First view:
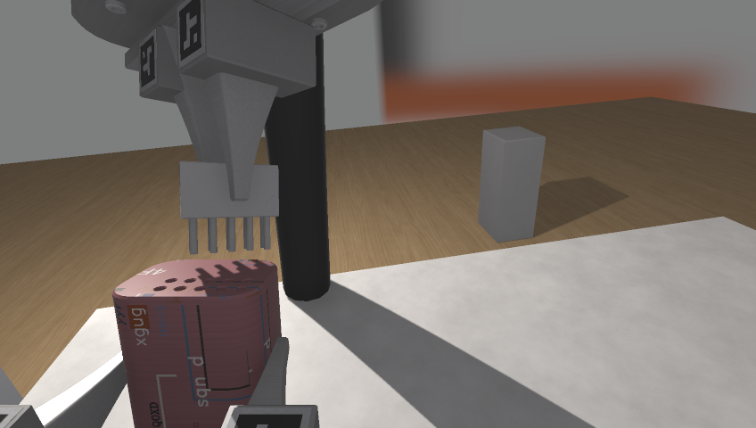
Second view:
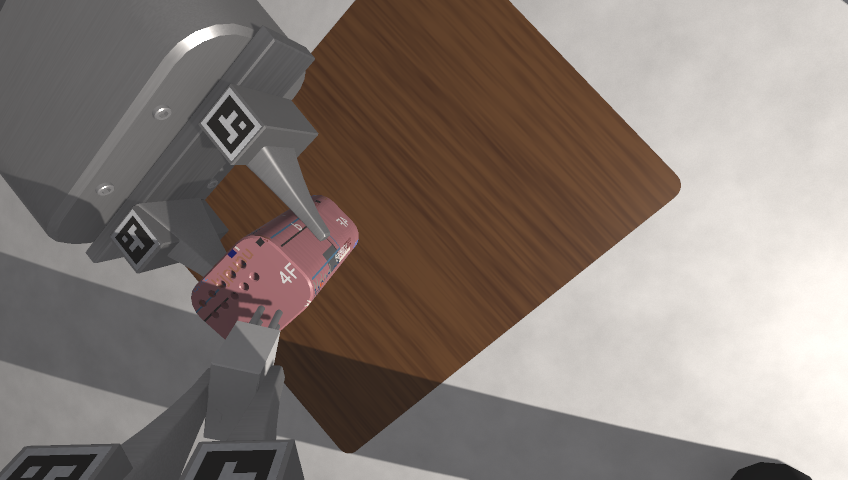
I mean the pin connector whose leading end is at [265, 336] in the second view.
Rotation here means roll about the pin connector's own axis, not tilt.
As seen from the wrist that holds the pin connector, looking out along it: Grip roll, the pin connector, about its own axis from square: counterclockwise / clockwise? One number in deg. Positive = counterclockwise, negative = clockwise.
-19
